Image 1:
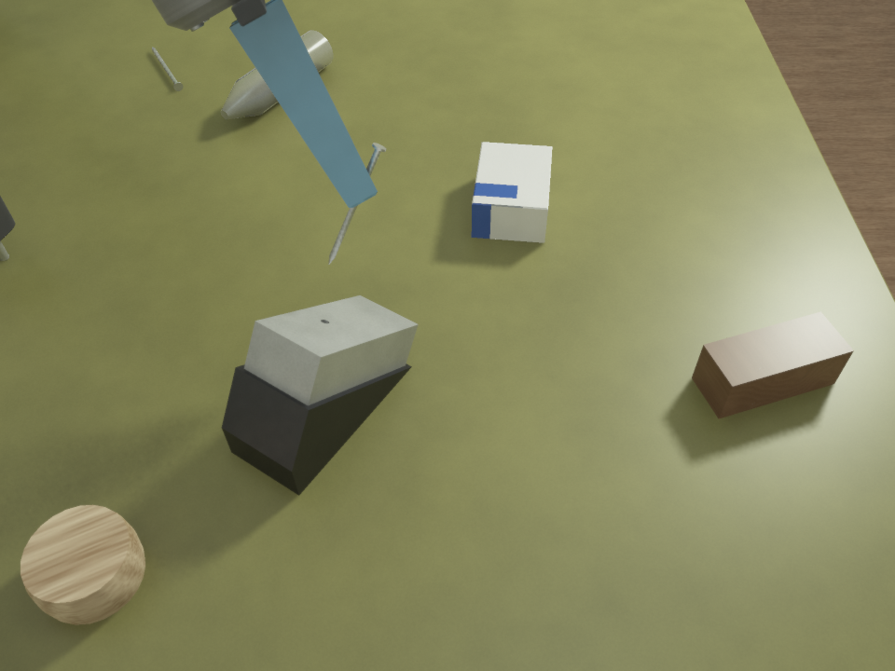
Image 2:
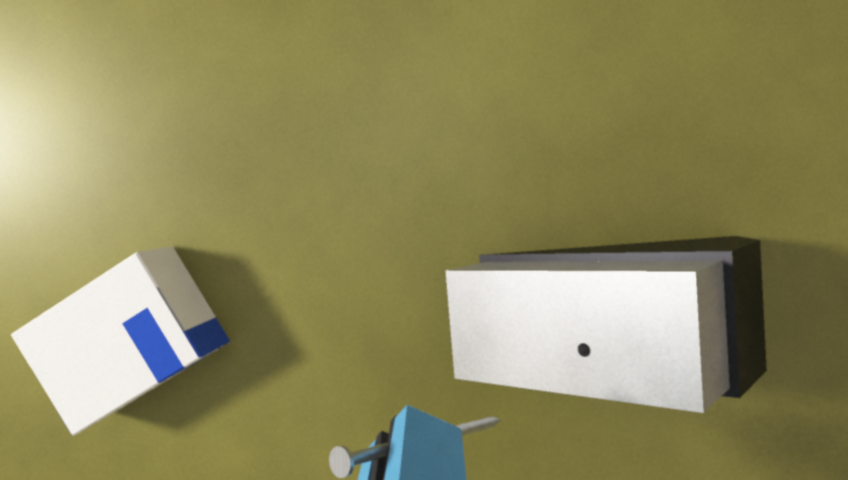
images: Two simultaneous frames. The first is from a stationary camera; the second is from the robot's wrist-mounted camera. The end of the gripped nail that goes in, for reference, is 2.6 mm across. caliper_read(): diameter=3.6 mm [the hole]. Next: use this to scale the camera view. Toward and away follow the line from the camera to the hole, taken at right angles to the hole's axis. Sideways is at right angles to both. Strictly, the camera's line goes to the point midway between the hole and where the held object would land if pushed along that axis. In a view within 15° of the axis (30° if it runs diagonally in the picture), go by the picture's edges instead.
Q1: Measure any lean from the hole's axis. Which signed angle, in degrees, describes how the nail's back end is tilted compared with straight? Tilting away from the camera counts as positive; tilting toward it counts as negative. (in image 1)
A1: -5°
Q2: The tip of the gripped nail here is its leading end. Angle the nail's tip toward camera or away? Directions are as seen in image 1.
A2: toward
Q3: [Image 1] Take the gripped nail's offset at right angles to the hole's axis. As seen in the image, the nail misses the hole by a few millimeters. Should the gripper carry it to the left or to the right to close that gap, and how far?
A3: To the right, 4.4 mm
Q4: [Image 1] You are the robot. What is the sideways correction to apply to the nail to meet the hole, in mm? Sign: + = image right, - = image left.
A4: +4.4 mm
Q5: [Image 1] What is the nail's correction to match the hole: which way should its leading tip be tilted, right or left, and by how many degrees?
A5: Right, 8 degrees
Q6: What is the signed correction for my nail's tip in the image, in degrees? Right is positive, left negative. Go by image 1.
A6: 8°
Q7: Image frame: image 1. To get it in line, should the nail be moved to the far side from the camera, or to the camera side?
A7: To the camera side, 20.9 mm.
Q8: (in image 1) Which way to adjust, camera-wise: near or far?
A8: Near.
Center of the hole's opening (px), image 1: (324, 321)
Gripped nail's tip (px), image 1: (328, 264)
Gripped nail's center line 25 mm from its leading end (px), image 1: (351, 211)
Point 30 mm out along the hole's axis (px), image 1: (343, 251)
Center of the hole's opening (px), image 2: (583, 350)
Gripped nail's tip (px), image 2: (500, 419)
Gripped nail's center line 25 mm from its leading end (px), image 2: (437, 436)
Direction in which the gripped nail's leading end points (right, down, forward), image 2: [0.65, 0.05, 0.76]
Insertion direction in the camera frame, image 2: [0.65, -0.11, 0.75]
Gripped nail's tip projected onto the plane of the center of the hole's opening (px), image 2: (534, 400)
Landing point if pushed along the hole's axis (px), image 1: (319, 301)
